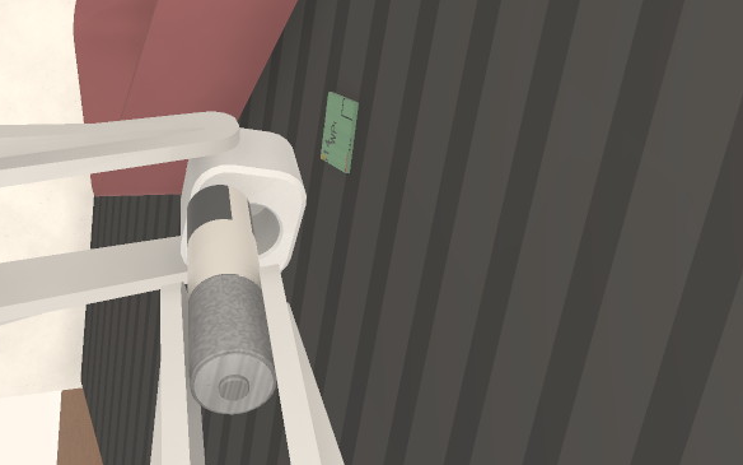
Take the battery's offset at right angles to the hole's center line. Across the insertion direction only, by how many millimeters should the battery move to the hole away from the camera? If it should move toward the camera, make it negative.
+8.7 mm
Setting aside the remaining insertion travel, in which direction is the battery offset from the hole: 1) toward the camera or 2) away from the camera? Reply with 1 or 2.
1
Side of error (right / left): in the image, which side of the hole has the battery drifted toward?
Left
